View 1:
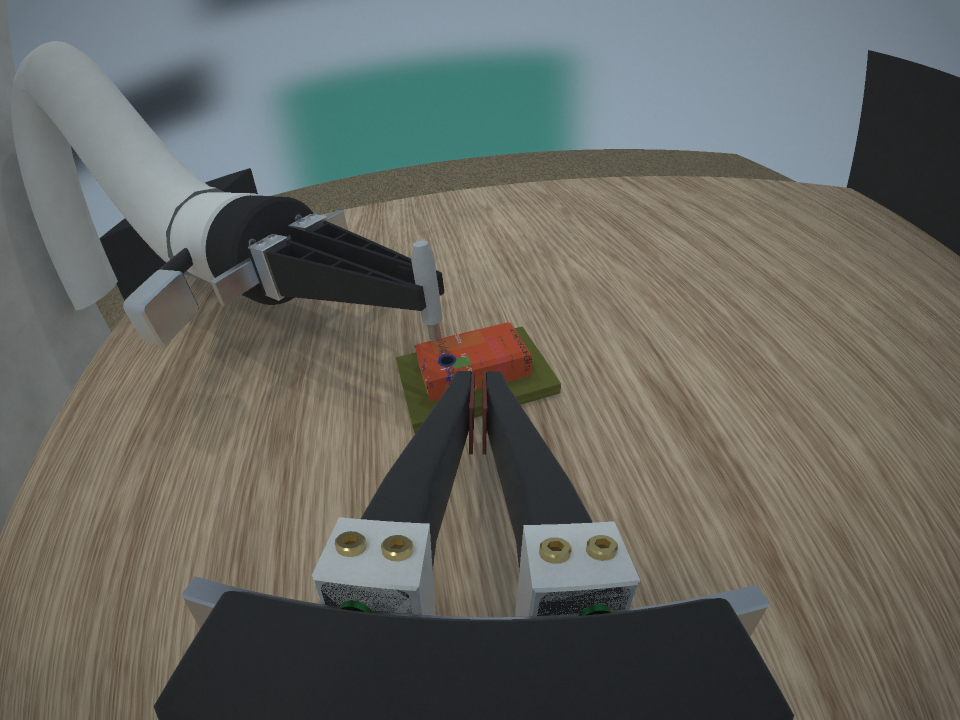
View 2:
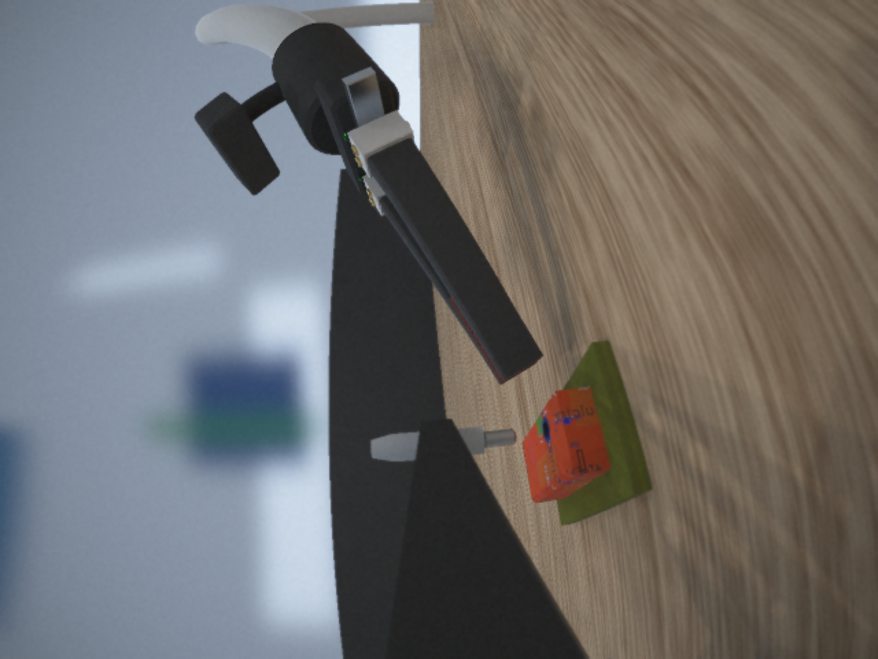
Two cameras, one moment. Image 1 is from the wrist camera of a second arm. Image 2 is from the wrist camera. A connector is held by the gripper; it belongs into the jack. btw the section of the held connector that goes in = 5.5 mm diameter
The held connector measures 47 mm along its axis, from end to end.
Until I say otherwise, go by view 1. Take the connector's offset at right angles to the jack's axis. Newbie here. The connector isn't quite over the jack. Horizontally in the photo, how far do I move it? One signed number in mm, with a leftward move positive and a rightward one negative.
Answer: -3.5 mm
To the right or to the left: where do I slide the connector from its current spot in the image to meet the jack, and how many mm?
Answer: To the right, 3.5 mm
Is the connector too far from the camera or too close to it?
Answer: Too far from the camera, by 1.5 mm.
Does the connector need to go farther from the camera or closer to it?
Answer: Closer to the camera, by 1.5 mm.
